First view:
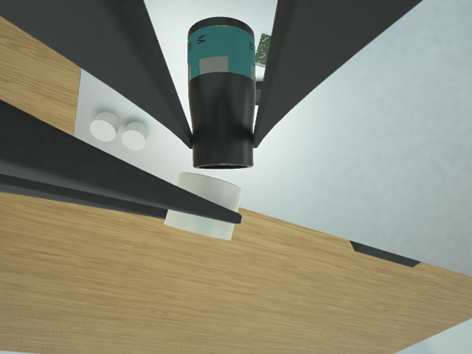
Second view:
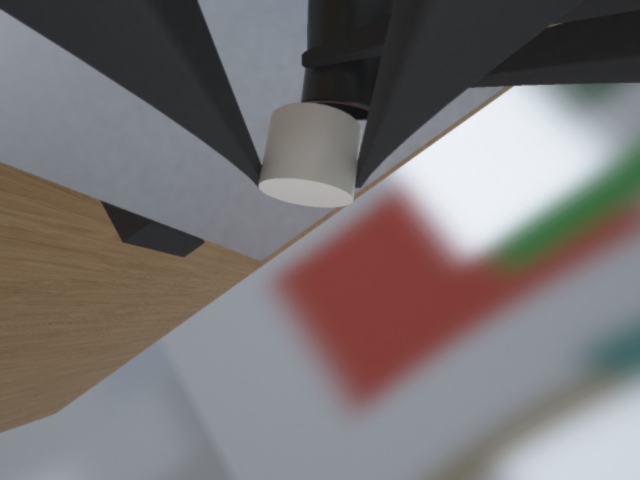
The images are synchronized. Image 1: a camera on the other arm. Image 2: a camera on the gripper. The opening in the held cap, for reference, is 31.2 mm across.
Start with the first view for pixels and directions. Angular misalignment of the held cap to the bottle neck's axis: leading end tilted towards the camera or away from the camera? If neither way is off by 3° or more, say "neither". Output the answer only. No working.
away
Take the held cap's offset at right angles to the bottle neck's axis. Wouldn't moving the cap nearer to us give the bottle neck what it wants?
Yes
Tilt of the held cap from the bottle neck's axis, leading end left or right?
right
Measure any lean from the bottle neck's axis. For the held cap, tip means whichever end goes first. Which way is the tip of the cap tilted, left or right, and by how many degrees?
Right, 15 degrees
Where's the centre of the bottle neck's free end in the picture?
[223, 167]
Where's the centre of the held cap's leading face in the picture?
[211, 182]
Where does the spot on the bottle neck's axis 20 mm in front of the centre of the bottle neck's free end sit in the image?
[224, 206]
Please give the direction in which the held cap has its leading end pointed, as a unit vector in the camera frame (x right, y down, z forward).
[0.24, -0.95, 0.21]
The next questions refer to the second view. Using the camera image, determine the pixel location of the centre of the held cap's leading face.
[316, 127]
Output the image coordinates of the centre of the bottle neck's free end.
[340, 111]
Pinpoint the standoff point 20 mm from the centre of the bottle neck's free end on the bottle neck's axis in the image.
[332, 164]
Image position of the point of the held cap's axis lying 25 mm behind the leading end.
[306, 191]
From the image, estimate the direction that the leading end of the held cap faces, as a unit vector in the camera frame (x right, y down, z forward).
[0.13, -0.98, 0.16]
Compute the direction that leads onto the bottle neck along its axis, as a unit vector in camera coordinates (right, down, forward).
[0.14, -0.98, -0.14]
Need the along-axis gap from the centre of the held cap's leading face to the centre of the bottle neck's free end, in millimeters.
7 mm
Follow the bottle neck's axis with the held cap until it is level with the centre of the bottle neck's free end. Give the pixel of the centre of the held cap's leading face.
[318, 106]
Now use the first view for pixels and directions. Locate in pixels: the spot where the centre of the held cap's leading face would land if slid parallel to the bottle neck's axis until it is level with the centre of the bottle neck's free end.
[210, 168]
